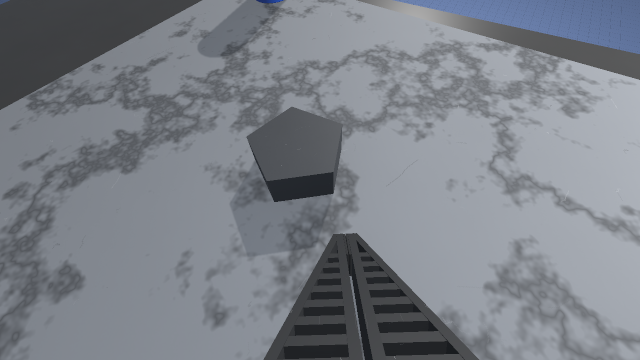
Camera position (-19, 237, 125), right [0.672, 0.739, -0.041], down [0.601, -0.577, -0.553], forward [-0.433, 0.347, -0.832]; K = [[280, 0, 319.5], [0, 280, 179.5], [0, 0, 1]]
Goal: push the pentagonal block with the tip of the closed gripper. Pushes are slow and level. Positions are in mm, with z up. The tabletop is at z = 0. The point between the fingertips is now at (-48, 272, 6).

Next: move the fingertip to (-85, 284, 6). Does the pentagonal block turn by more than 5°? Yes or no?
No

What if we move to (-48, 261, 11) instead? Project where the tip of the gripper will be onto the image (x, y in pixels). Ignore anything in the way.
(327, 256)

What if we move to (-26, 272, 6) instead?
(383, 281)
